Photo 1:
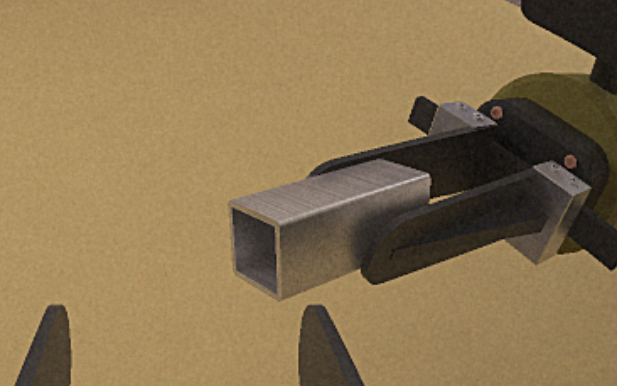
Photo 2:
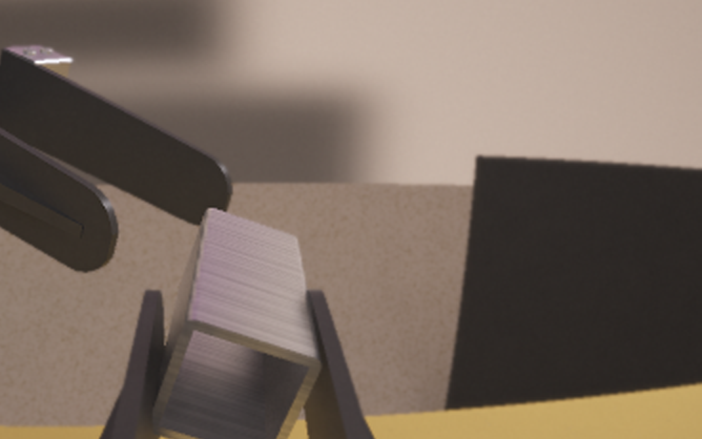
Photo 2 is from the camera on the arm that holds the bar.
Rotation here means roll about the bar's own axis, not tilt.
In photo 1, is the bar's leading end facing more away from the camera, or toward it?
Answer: Toward
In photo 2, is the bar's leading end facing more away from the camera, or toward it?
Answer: Away
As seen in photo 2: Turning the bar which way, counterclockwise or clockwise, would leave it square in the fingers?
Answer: Counterclockwise
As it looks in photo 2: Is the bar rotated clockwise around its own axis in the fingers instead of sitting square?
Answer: Yes
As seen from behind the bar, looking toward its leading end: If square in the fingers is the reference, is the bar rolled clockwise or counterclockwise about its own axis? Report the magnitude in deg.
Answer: 19° clockwise
